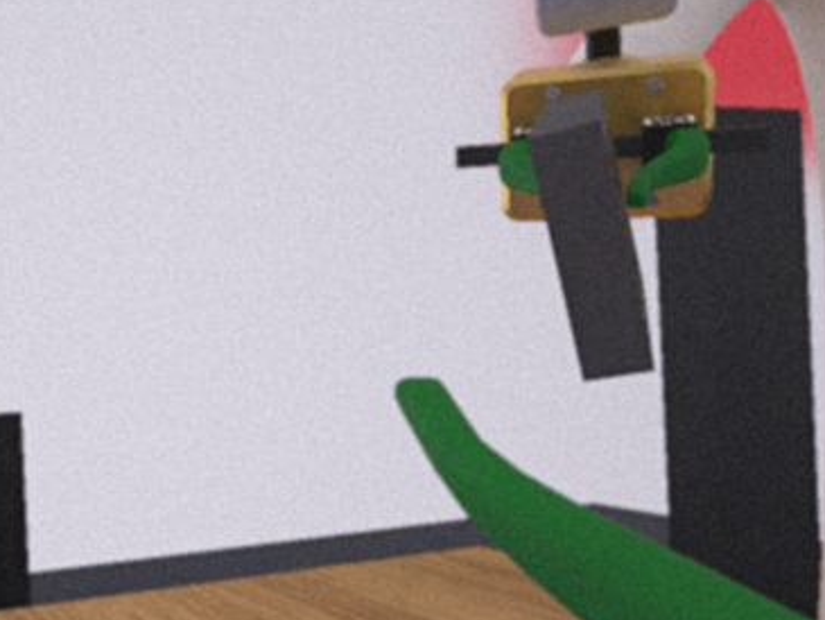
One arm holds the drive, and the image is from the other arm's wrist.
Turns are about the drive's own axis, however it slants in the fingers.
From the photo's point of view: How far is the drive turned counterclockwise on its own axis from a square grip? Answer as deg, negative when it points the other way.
11.4
